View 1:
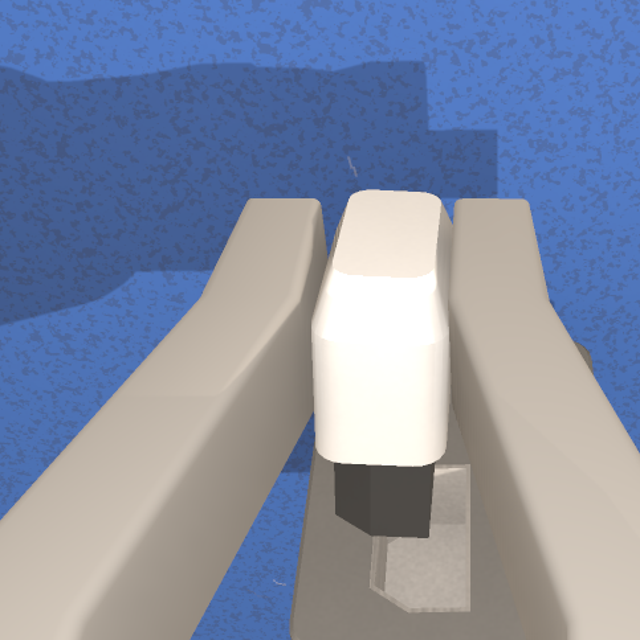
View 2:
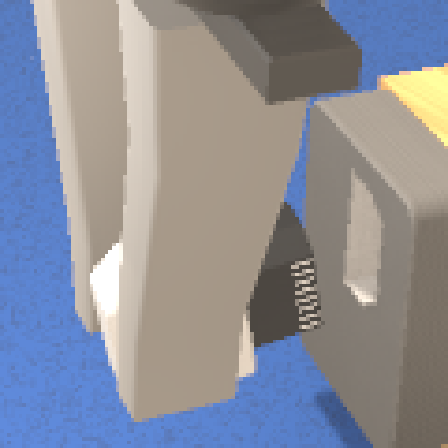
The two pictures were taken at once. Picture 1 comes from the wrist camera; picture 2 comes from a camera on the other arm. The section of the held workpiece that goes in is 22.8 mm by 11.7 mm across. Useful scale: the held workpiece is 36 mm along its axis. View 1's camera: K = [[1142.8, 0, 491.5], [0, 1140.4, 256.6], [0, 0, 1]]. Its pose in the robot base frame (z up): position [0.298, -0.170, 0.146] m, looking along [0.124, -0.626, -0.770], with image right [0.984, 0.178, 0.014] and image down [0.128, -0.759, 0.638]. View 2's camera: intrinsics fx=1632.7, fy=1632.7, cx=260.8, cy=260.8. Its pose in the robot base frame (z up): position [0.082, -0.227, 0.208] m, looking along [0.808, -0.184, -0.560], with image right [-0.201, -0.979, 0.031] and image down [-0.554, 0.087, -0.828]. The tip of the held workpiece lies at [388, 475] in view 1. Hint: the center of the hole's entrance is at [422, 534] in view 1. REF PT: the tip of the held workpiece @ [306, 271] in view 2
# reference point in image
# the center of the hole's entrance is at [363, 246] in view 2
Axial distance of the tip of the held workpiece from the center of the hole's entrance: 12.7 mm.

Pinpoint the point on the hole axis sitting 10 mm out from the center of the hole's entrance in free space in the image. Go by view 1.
[418, 487]
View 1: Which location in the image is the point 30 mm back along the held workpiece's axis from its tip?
[389, 276]
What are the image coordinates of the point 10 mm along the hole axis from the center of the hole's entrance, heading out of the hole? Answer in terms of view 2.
[312, 257]
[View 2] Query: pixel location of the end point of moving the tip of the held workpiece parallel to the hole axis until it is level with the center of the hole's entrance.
[373, 257]
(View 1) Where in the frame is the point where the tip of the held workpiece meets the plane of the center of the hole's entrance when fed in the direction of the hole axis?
[394, 535]
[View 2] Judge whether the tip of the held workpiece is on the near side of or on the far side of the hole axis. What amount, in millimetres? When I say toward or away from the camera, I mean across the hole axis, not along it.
Near side, 3 mm
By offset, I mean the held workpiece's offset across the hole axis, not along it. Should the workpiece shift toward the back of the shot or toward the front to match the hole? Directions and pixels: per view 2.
Toward the back
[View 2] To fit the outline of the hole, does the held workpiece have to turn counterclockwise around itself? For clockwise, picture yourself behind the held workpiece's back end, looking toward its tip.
Yes
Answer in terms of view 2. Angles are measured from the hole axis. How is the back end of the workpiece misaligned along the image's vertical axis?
Tilted down
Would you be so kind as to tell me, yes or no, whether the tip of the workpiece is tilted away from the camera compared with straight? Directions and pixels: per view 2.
No
